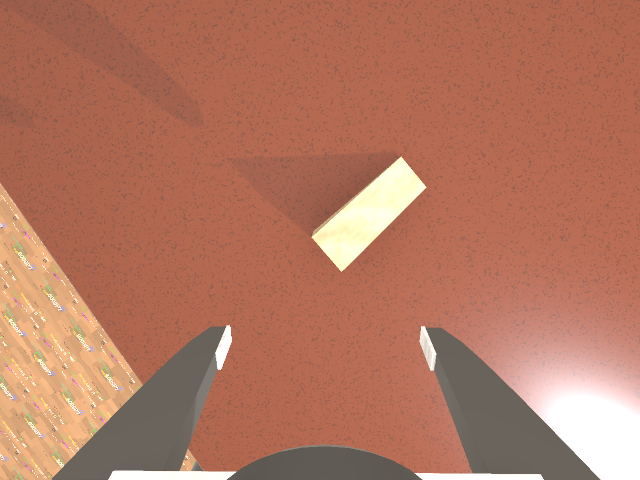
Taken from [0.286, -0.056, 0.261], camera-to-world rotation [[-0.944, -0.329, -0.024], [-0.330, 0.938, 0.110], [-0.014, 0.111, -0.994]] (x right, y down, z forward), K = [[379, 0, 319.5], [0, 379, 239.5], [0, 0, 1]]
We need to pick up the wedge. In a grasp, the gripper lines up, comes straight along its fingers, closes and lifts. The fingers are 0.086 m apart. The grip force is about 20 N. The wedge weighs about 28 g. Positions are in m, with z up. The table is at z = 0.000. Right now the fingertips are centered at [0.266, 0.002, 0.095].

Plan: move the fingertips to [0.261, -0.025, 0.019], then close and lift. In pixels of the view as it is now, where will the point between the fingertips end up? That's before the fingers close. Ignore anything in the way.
[345, 256]

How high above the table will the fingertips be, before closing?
0.019 m

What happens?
A finger catches its edge, and pushes it aside.
